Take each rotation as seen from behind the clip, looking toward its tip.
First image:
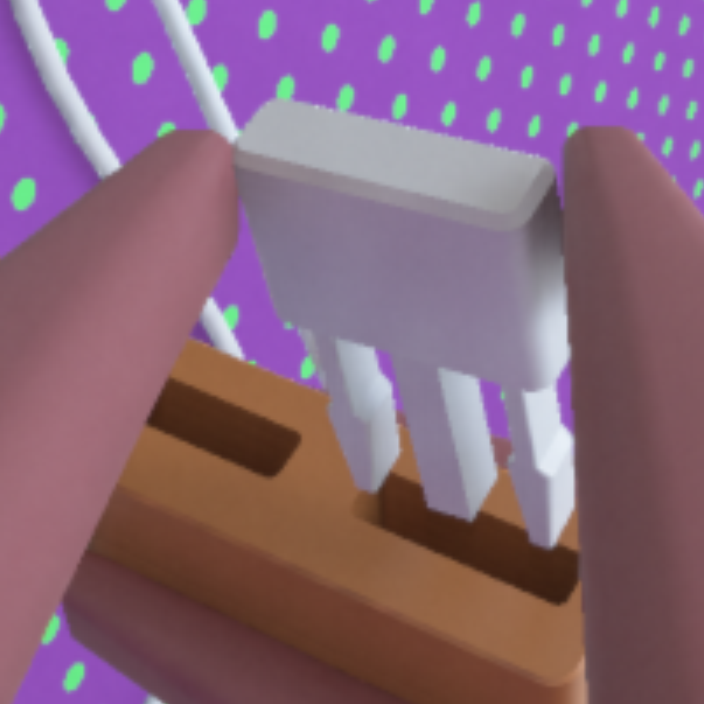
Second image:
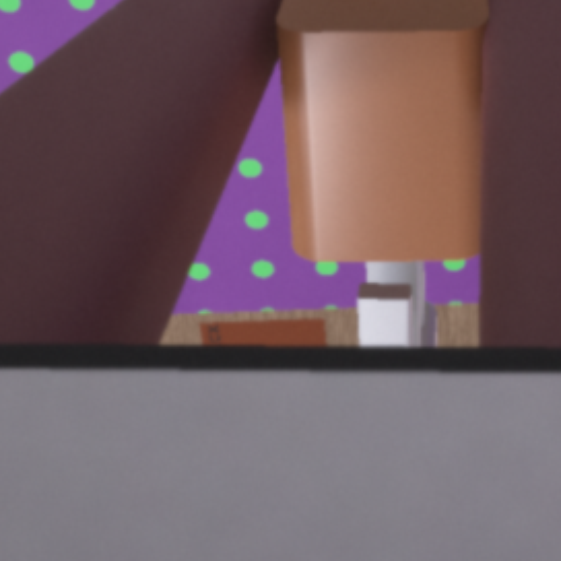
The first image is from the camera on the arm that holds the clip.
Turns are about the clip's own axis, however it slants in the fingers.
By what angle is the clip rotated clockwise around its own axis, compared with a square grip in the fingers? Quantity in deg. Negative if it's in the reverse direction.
25
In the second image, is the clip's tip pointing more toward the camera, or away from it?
Toward
